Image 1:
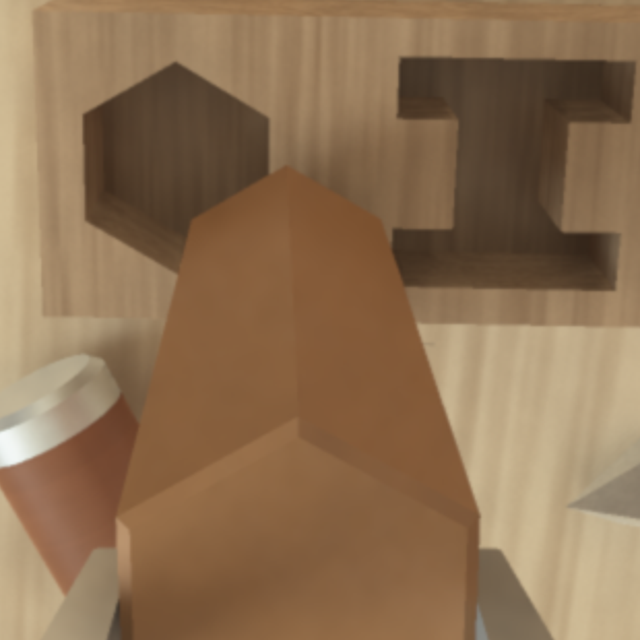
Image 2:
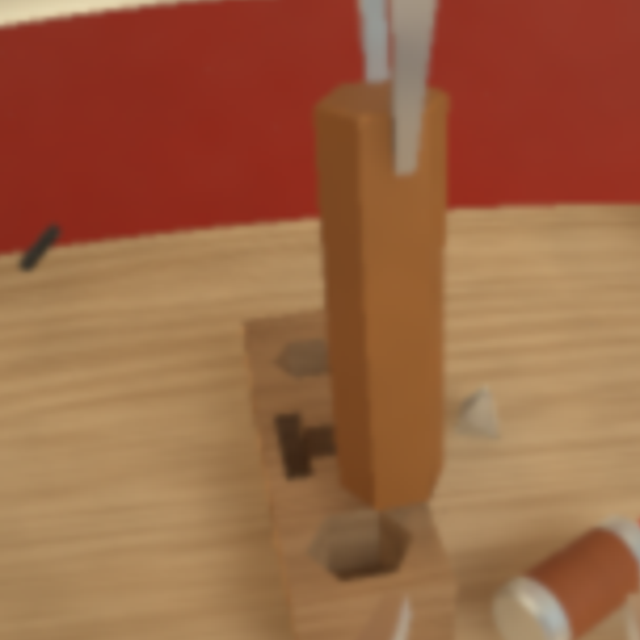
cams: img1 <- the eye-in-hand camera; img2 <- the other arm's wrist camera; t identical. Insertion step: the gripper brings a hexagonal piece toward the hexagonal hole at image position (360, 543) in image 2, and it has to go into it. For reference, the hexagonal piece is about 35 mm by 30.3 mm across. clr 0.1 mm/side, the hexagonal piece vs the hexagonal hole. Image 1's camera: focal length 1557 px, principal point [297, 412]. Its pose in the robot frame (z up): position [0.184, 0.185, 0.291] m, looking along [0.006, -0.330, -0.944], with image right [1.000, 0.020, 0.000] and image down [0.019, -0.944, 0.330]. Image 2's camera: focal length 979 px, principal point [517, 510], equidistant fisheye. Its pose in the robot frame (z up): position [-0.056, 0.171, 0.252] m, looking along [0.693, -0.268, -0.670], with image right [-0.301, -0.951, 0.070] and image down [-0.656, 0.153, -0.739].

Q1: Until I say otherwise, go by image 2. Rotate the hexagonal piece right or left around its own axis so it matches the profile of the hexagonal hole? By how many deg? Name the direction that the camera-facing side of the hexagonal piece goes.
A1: Left, 1°
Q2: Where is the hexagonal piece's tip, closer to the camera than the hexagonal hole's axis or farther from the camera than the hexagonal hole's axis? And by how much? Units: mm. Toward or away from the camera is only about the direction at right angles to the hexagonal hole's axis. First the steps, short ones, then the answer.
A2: Tip at [392, 479], hexagonal hole at [360, 543]
Gap along the axis ≈ 8.8 mm
Pushed straight in, it lands at [392, 499]
Its miss has a component of 43.2 px farther from the camera
Scale that way ≈ 2.09 px/mm
Offset = 43.2 / 2.09 = 20.7 mm
Answer: Farther, 20.7 mm
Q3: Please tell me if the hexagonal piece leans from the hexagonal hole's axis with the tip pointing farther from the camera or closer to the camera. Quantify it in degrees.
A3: Closer, 1°
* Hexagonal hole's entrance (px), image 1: [176, 170]
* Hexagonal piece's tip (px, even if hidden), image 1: [286, 271]
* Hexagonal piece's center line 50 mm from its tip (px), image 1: [289, 357]
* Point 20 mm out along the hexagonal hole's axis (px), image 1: [166, 194]
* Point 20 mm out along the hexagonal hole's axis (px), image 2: [357, 496]
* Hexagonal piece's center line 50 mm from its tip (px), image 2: [387, 350]
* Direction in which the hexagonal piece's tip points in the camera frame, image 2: [-0.05, 0.75, 0.66]
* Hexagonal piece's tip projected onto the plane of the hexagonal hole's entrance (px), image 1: [287, 258]
